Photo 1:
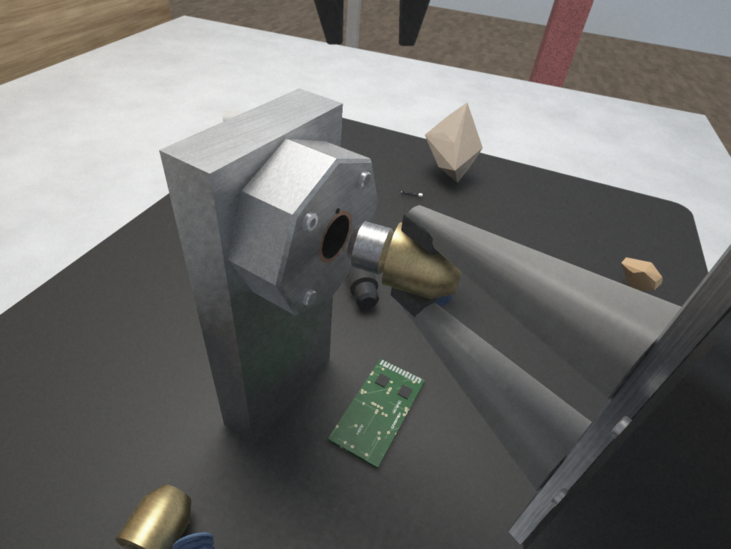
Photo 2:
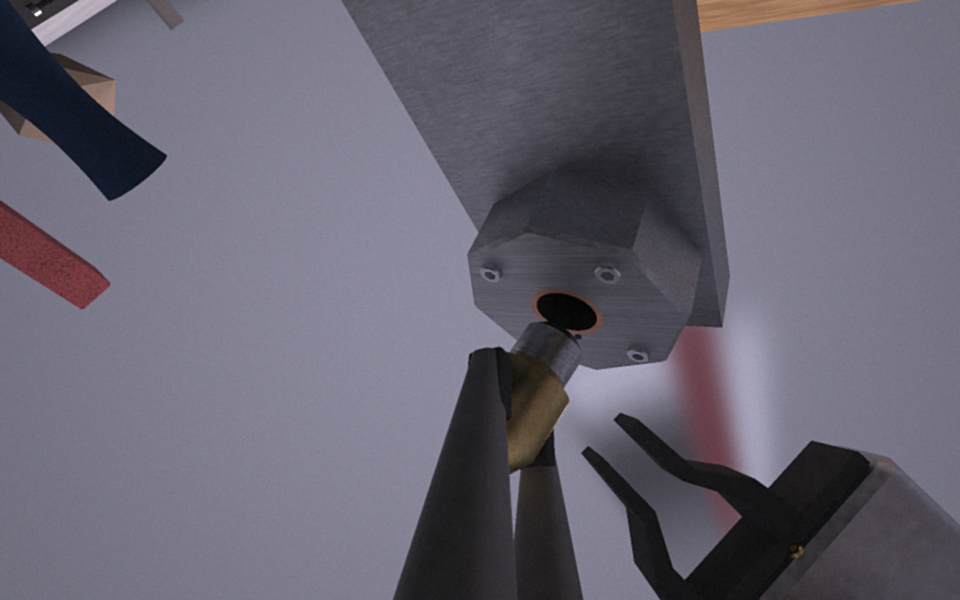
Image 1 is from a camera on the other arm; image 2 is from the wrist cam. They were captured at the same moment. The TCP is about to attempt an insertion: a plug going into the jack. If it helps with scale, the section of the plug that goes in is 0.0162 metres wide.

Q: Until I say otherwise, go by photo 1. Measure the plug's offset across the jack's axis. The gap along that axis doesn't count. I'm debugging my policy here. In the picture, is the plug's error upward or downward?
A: Upward
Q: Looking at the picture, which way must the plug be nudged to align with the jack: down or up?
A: Down
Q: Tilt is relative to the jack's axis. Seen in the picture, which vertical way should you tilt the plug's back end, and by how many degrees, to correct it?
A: Down, 8.7°
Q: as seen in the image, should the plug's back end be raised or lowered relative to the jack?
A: it should be lowered.
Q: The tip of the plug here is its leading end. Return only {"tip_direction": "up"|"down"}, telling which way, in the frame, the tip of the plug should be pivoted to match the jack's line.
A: {"tip_direction": "up"}
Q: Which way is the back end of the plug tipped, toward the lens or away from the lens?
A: Away from the lens
